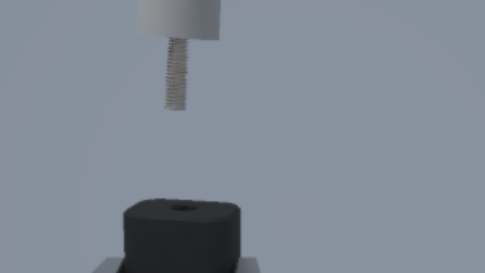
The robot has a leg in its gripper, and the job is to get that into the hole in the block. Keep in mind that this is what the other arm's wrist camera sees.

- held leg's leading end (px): (175, 108)
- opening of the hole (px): (185, 207)
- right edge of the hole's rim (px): (199, 207)
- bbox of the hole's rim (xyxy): [171, 204, 199, 210]
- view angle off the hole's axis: 77°
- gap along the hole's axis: 23.6 mm
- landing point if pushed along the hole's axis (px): (176, 196)
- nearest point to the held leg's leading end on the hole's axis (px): (184, 114)
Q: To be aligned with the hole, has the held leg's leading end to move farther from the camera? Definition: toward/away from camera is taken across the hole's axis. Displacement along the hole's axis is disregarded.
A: no
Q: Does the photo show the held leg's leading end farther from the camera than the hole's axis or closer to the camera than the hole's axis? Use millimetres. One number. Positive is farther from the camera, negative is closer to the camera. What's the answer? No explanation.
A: 13.8
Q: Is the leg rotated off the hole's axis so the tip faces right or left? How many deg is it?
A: 3° left
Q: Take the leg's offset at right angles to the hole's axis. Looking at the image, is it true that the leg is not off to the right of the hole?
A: Yes
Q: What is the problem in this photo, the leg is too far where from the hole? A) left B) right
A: A
